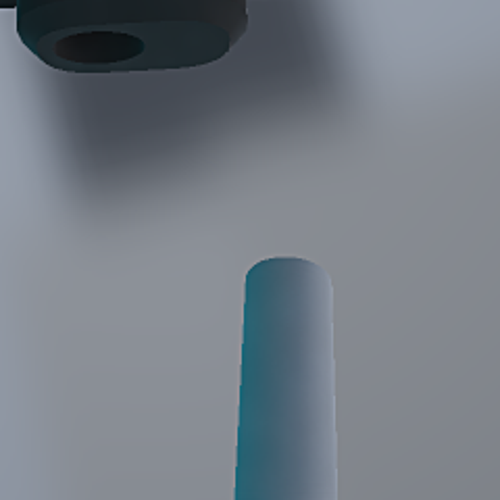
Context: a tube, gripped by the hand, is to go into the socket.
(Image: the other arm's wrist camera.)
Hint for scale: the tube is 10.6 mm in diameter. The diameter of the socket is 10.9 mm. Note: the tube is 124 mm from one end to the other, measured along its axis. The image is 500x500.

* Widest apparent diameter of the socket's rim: 92 px
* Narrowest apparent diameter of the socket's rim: 32 px

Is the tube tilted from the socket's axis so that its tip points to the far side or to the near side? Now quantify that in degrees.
27° to the far side

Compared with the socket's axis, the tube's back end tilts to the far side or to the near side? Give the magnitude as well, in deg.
27° to the near side
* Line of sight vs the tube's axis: 56°
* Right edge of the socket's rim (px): (144, 45)

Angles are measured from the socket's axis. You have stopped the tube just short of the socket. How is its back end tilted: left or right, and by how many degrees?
Left, 8°

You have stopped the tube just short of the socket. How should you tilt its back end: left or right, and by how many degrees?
Right, 8°
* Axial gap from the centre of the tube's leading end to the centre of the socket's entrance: 25.7 mm

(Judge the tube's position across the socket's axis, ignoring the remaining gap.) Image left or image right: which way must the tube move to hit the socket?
Image left
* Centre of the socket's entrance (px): (98, 48)
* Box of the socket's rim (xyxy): [52, 31, 144, 63]

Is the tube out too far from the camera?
Yes

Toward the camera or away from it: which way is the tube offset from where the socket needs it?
Away
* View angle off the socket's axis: 70°
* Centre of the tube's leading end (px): (288, 282)
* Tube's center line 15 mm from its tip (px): (287, 397)
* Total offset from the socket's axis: 27.9 mm
